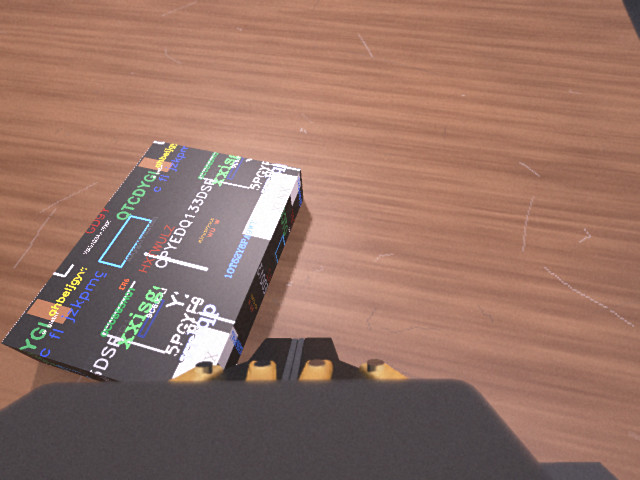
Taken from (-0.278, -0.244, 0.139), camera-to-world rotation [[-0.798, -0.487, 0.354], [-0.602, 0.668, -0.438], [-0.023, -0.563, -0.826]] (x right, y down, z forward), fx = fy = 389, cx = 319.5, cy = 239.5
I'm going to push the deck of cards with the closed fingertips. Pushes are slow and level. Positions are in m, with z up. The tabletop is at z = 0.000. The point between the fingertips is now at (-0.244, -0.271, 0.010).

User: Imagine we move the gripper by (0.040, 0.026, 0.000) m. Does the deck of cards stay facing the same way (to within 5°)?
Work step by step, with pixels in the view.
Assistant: The push goes from (298, 353) to (160, 345).
In the view, it goes mostly left.
The center of mass is at (180, 257).
The push's line passes below the center of mass.
Pushing left, below the center of mass, turns it clockwise.
Answer: No

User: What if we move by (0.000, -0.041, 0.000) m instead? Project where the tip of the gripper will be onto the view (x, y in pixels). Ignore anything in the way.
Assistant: (365, 268)

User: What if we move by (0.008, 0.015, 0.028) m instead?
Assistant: (231, 345)
